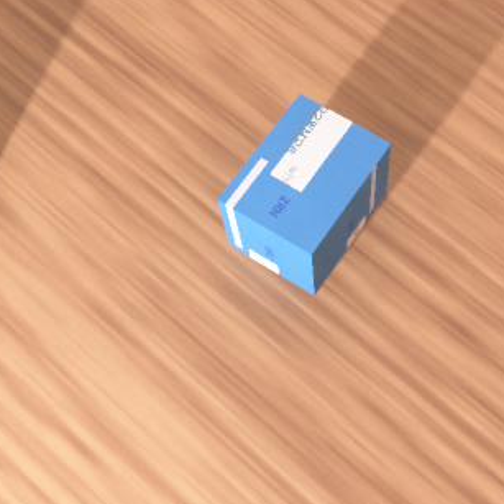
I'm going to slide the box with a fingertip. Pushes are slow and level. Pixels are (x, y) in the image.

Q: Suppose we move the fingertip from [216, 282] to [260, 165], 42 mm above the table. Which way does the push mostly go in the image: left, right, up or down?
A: up

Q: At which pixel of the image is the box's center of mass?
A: [307, 196]

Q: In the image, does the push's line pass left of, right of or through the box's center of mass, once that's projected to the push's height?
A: Left of it

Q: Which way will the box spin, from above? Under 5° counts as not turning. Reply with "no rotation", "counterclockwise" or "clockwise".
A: clockwise
